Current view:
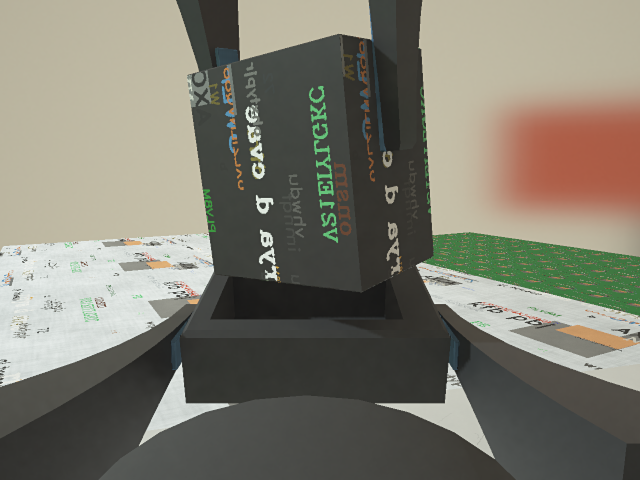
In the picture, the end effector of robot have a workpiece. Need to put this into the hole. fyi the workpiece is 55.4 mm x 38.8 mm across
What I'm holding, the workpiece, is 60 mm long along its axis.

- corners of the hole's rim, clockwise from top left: (232, 268), (386, 268), (403, 319), (209, 319)

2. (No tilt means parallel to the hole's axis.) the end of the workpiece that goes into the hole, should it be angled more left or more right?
left

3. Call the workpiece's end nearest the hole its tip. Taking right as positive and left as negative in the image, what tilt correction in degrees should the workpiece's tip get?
-5.6°
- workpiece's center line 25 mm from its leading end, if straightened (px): (322, 186)
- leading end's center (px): (322, 266)

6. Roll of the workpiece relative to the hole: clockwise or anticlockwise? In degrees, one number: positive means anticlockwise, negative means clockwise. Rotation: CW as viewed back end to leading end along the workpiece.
-38.2
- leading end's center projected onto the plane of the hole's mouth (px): (322, 300)

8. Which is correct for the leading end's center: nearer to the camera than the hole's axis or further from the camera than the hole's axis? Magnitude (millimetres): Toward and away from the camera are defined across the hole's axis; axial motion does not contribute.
6.9 mm nearer

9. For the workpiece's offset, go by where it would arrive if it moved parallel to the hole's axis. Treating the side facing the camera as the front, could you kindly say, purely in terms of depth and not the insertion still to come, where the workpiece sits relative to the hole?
In front of it

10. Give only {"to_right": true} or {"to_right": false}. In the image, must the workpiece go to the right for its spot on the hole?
{"to_right": false}

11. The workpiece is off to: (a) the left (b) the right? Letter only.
b
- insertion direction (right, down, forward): [0.00, 0.95, 0.32]
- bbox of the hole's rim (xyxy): [209, 268, 403, 319]
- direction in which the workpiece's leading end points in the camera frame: [0.10, 0.98, 0.18]
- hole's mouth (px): (308, 291)
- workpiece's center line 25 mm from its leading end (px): (314, 184)

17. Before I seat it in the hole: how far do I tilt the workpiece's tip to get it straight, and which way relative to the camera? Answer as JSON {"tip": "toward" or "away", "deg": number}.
{"tip": "away", "deg": 8.5}
